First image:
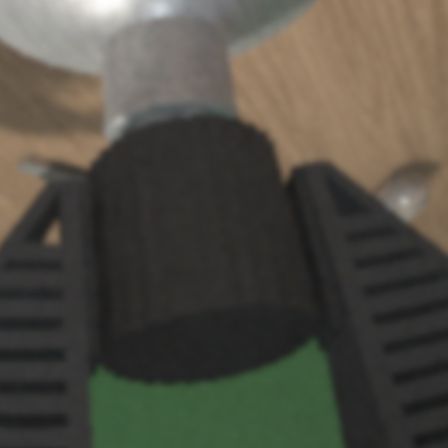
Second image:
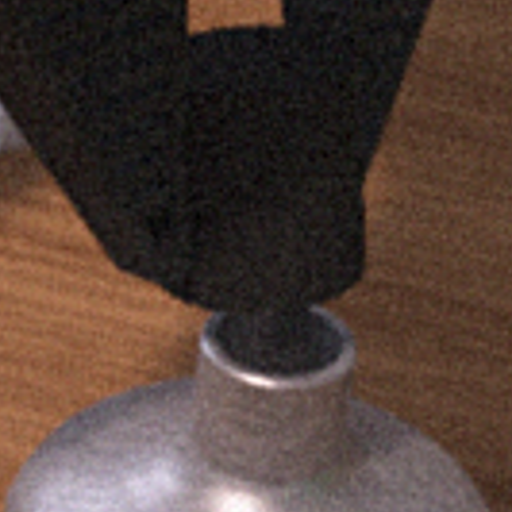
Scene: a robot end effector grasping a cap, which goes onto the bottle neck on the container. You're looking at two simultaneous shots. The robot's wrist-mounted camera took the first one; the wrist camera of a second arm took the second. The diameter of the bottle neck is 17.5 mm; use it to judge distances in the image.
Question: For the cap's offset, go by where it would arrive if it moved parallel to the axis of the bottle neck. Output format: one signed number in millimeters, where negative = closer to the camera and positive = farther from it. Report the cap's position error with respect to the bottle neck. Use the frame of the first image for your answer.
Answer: -3.7

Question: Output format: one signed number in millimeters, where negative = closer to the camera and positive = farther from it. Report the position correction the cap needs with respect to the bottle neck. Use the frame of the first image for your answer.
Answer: 3.7

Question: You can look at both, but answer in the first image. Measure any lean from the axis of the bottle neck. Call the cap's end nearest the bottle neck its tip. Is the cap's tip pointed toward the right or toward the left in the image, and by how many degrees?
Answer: Toward the left, 2.5°

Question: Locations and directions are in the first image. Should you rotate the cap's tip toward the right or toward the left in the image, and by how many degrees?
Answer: Toward the right, 2.5°

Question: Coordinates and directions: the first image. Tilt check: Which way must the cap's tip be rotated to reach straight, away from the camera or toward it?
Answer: The tip must be rotated 11.5° toward the camera.

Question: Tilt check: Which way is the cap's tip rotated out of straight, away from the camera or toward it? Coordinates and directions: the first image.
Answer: The tip is rotated 11.5° away from the camera.
